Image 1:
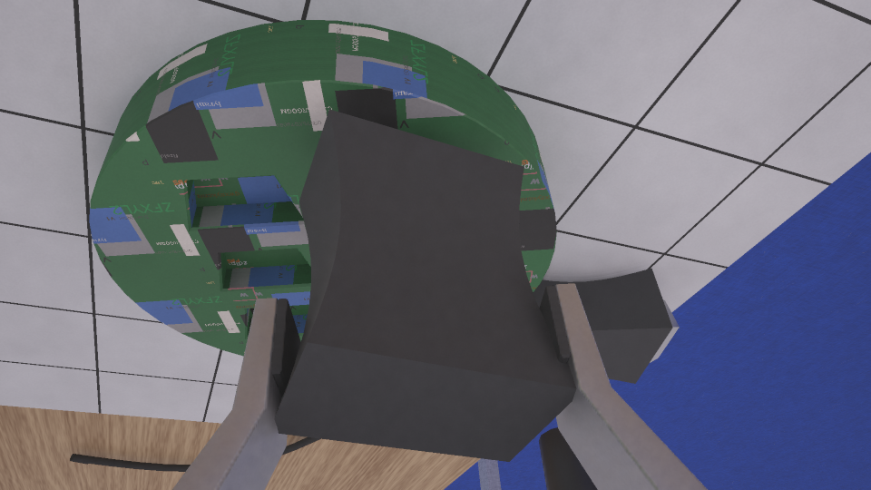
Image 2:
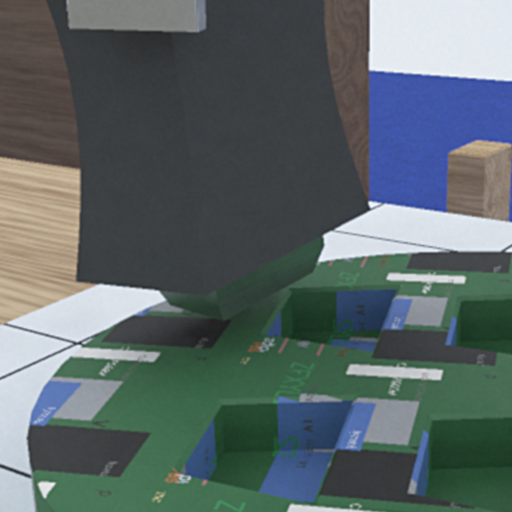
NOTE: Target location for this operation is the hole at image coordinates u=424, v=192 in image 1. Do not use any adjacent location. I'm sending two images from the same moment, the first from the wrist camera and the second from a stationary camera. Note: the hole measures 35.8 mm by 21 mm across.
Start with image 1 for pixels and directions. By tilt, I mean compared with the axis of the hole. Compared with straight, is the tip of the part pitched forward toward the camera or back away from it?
The tip is pitched back away from the camera.

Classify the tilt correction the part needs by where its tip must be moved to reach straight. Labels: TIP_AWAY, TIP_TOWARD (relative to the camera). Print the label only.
TIP_TOWARD

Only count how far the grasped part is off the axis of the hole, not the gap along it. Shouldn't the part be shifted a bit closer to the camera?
No

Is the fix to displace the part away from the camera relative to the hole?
Yes

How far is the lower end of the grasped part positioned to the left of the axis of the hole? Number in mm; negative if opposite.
+4

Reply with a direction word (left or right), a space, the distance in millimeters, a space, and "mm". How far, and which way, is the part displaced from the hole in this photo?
left 4 mm

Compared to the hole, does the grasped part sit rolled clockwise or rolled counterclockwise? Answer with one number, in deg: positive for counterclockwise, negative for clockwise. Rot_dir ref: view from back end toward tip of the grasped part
-23

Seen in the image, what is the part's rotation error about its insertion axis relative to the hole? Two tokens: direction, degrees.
clockwise 23
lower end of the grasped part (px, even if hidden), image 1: (409, 162)
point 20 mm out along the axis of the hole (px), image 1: (428, 244)
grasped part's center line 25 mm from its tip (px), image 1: (412, 224)
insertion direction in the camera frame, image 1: [-0.07, -0.78, 0.62]
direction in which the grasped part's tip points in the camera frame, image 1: [-0.07, -0.71, 0.70]
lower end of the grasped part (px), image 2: (236, 292)
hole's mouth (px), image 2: (331, 312)
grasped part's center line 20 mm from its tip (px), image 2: (221, 191)
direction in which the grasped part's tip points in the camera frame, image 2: [0.14, 0.93, 0.35]
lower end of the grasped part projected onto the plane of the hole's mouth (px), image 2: (237, 315)
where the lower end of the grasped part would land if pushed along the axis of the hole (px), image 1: (408, 150)
